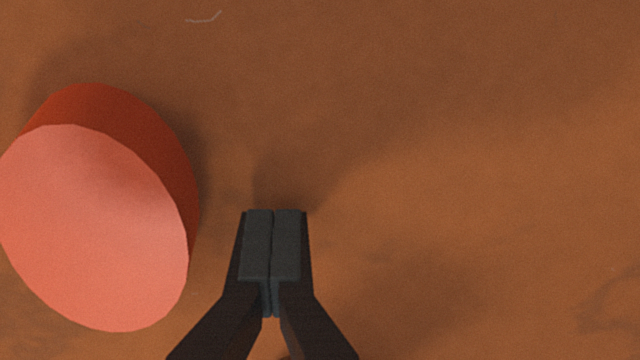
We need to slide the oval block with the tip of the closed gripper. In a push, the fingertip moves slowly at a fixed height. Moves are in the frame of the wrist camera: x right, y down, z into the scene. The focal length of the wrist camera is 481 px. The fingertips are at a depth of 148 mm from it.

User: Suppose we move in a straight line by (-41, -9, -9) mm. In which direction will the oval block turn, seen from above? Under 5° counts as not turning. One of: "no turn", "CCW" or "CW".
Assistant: CCW
